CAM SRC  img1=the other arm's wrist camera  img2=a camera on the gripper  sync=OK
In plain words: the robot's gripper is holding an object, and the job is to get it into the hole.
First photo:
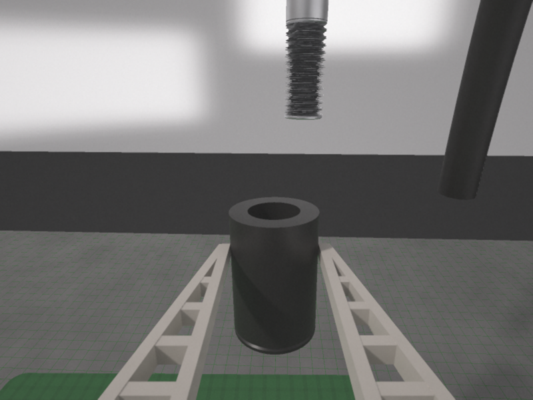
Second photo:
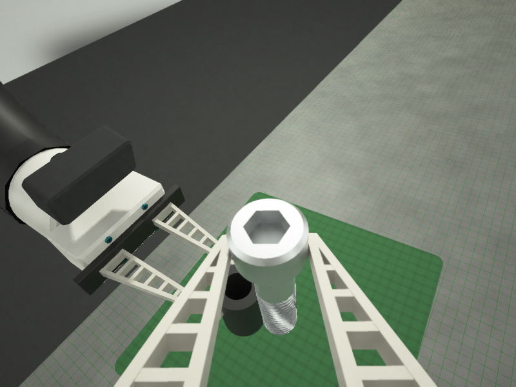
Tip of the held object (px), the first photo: (302, 117)
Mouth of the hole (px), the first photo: (273, 210)
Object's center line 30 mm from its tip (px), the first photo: (306, 36)
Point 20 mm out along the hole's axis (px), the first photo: (273, 148)
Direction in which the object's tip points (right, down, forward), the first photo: [0.00, 0.94, 0.33]
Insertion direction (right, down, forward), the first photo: [0.01, 0.95, 0.30]
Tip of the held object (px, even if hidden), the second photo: (279, 318)
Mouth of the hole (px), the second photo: (237, 285)
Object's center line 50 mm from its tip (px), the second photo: (272, 263)
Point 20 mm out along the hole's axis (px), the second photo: (233, 269)
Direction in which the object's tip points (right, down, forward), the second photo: [0.10, 0.67, 0.73]
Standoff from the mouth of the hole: 26.9 mm
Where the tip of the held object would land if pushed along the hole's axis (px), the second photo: (280, 337)
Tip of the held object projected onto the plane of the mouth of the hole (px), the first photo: (301, 182)

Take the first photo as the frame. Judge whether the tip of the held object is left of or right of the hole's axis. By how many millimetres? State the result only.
Right, 10.2 mm

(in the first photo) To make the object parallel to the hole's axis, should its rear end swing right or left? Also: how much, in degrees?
Left, 1°

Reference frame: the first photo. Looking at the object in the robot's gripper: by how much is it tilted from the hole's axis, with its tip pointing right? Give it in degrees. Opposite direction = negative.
-1

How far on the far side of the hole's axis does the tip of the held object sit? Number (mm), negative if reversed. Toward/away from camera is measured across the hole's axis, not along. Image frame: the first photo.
37.0

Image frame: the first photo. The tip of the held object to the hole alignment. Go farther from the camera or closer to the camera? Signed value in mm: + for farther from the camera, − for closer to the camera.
-37.0

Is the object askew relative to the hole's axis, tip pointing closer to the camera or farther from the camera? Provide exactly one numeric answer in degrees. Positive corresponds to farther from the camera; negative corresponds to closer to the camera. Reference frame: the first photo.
2

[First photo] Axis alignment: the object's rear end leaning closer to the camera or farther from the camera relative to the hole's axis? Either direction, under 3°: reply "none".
none
